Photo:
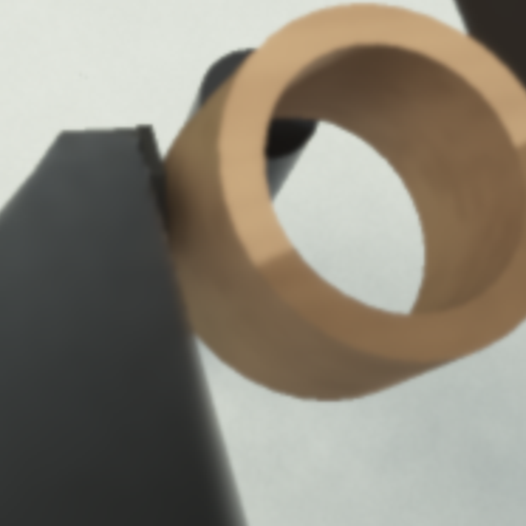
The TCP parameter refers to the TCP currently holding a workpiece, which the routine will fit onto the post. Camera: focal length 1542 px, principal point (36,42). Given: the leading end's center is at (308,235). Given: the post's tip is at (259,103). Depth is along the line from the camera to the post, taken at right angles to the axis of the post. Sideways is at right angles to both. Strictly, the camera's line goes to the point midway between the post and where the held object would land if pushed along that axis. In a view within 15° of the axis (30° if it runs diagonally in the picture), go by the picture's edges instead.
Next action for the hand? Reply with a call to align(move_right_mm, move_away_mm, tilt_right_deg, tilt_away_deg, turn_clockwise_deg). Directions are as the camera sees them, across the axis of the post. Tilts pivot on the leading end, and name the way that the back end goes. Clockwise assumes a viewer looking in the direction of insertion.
align(-9.3, 10.5, -9, 0, 0)

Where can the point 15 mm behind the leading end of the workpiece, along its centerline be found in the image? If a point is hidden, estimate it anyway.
(385,181)

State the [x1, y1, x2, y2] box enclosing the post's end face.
[199, 48, 320, 159]

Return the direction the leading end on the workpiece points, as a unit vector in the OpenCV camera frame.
[-0.23, 0.38, 0.90]

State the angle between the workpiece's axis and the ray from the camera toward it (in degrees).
28.2°

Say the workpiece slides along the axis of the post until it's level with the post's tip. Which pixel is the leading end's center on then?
(299,248)

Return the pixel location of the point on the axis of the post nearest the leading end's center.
(267,87)
